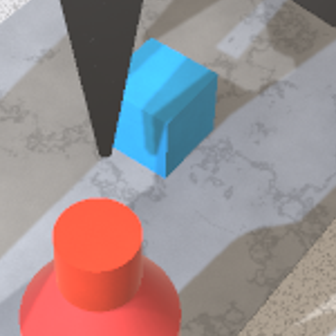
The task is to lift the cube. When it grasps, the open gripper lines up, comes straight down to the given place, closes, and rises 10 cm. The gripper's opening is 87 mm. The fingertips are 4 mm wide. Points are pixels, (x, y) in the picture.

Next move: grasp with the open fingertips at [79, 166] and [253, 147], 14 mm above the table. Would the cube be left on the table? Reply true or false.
true
